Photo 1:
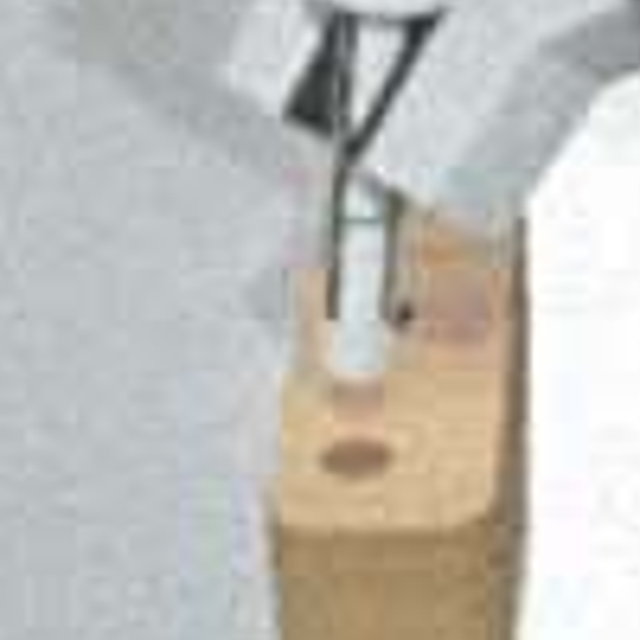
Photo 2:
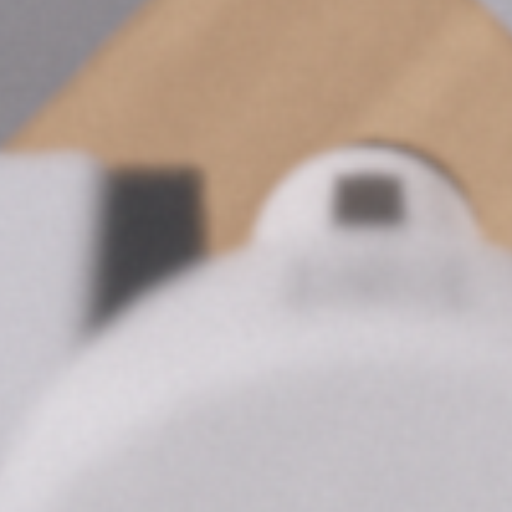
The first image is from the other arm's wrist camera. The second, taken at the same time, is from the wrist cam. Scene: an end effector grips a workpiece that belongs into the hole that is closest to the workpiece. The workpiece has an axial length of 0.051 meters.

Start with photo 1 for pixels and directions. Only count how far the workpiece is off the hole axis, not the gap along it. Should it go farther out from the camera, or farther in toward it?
Farther out from the camera, 1.1 mm.

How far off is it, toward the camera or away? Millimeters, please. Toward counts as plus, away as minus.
+1.1 mm

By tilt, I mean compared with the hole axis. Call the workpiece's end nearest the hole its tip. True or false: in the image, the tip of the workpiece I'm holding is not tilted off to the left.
False

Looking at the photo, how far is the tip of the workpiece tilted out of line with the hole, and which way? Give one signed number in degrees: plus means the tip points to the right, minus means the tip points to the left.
-8°

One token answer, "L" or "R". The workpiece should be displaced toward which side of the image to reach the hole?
L
